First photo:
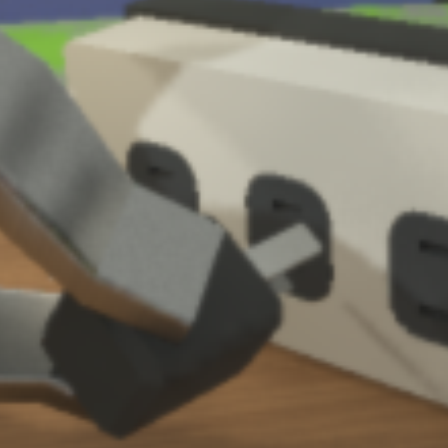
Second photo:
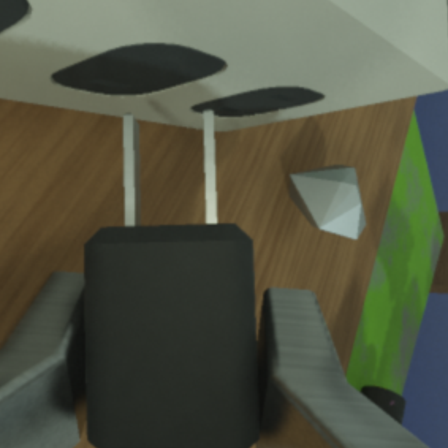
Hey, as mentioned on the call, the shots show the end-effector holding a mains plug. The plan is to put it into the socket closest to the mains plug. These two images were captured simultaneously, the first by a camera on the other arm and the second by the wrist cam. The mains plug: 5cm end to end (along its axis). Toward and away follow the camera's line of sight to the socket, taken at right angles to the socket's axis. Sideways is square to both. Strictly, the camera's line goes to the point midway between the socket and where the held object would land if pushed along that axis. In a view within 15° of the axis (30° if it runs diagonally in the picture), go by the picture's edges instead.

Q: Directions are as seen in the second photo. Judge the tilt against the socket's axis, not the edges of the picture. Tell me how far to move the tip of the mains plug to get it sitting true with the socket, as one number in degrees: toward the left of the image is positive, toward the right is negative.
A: 1.8°

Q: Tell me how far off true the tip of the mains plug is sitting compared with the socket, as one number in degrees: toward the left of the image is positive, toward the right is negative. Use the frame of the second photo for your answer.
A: -1.8°

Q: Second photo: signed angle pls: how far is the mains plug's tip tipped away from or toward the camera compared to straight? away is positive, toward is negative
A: +3.6°

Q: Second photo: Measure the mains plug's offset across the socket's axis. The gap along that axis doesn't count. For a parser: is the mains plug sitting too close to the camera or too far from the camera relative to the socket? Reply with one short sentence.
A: It is too far from the camera.

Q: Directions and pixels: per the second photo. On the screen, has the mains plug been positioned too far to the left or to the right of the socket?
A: It has been positioned too far to the right.

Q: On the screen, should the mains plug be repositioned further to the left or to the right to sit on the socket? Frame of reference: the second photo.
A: It should be repositioned further to the left.
